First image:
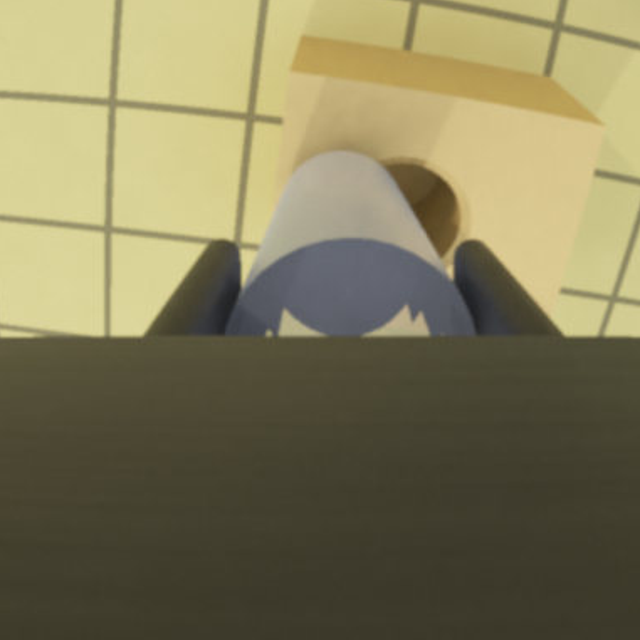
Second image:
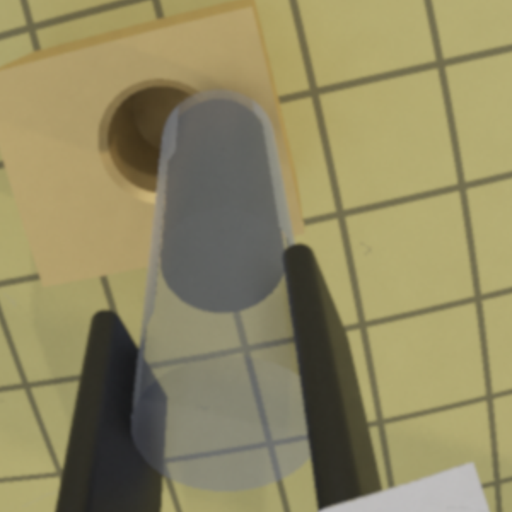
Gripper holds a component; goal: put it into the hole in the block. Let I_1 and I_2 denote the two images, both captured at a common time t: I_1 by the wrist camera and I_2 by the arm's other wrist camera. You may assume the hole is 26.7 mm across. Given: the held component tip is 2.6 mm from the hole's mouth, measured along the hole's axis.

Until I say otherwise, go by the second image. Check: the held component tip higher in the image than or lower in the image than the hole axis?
higher
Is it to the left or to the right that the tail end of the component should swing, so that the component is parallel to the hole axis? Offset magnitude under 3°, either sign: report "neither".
left
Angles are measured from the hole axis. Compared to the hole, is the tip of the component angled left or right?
Left.
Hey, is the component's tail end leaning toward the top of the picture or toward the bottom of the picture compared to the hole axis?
down
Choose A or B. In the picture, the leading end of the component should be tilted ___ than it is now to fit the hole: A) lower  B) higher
A
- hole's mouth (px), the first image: (401, 223)
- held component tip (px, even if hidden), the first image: (341, 210)
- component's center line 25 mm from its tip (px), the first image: (342, 233)
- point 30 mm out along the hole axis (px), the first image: (412, 285)
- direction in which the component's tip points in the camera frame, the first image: [0.00, -0.33, 0.94]
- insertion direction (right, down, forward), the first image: [0.01, -0.52, 0.86]
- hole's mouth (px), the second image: (160, 142)
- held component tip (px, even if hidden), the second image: (218, 140)
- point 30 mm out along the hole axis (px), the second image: (142, 176)
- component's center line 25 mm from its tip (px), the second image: (220, 190)
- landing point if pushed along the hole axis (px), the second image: (219, 137)
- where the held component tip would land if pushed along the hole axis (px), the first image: (341, 206)
